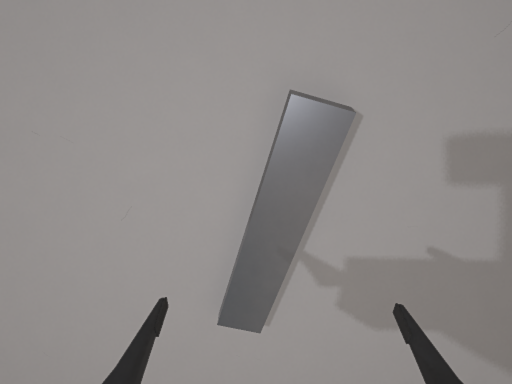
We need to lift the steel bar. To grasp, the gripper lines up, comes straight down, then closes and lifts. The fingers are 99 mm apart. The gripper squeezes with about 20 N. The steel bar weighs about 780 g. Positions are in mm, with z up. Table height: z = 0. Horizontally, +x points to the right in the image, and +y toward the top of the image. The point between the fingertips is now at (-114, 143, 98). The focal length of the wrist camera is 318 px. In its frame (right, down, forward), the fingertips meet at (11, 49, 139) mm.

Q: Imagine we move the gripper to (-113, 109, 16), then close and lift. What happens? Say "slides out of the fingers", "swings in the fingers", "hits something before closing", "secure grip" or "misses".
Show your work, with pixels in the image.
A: Open fingertips: (205, 244) and (344, 247)
Their height above the table: 16 mm
Way in: clear.
Between the pads: nothing. They close 4 mm short of it.
Answer: misses

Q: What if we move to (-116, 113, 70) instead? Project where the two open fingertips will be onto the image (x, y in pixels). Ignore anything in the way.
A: (184, 299) and (360, 304)

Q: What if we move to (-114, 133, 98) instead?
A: (171, 317) and (388, 323)

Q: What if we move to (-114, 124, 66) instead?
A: (187, 280) and (365, 284)

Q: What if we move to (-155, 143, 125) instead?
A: (35, 358) and (304, 365)
